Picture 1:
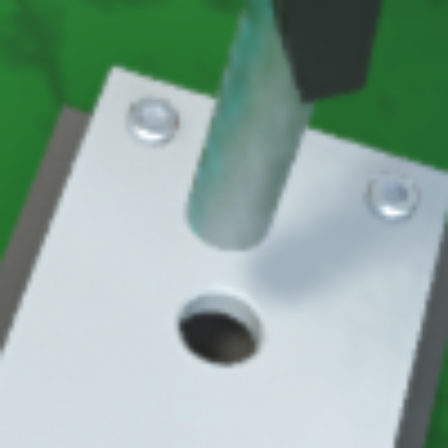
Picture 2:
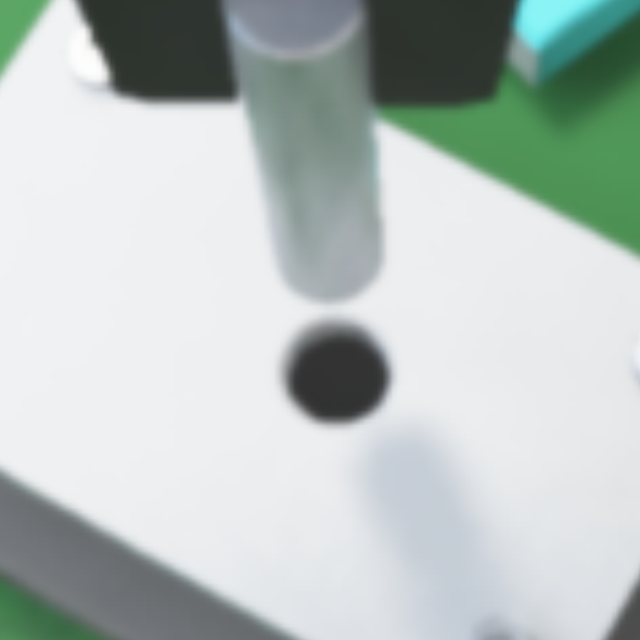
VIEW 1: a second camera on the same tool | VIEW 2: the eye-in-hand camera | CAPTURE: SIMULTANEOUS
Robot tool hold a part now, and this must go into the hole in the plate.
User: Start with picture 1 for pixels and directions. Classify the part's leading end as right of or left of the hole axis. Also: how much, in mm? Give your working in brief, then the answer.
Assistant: Tip at (227, 217), hole at (222, 325)
Gap along the axis ≈ 17.2 mm
Pushed straight in, it lands at (193, 330)
Its miss has a component of 26.2 px left
Scale that way ≈ 11.32 px/mm
Offset = 26.2 / 11.32 = 2.3 mm
So: left, 2.3 mm
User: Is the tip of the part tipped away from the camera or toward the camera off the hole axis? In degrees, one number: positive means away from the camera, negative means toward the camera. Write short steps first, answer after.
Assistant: Tip at (227, 217)
20 mm back along its center line: (277, 62)
If it were straight, that would be at (277, 60)
The difference has a component of 1.7 px toward the camera
At about 10.21 px/mm, that's 1.7 / 10.21 = 0.2 mm
Its upper end leans asin(0.2 / 20) = 1° that way, so its tip points away from the camera
So: 1
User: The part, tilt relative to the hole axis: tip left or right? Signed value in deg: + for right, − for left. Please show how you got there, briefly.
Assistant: Tip at (227, 217)
20 mm back along its center line: (277, 62)
If it were straight, that would be at (277, 60)
The difference has a component of 1.3 px right
At about 13.68 px/mm, that's 1.3 / 13.68 = 0.1 mm
Its upper end leans asin(0.1 / 20) = 0° that way
So: 0
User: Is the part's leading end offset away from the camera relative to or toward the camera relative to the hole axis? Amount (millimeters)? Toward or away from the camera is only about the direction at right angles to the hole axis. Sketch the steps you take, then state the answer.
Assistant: Picture 1: tip at (227, 217), hole at (222, 325)
Picture 2: tip at (329, 253), hole at (338, 371)
Let g be the gap along the axis, d the offset away from picture 1's camera, and s the offset to the right in picture 1
s ≈ -2.3 mm
In picture 1 it looks 8.4 mm out along the axis: 0.56 g + 0.83 d + 0.01 s = 8.4
In picture 2 it looks 7.4 mm out along the axis: 0.28 g - 0.57 d - 0.77 s = 7.4
Solving: g = 17.2 mm, d = -1.4 mm
So: toward, 1.4 mm
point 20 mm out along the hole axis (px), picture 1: (265, 193)
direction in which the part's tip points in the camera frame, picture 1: [-0.26, 0.55, 0.79]
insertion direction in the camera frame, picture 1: [-0.26, 0.56, 0.79]
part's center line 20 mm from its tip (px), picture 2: (314, 136)
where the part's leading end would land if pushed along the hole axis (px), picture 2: (337, 334)
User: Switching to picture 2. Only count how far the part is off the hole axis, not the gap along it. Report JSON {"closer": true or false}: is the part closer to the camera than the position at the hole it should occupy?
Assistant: {"closer": false}
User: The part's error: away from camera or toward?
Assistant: Away from the camera.
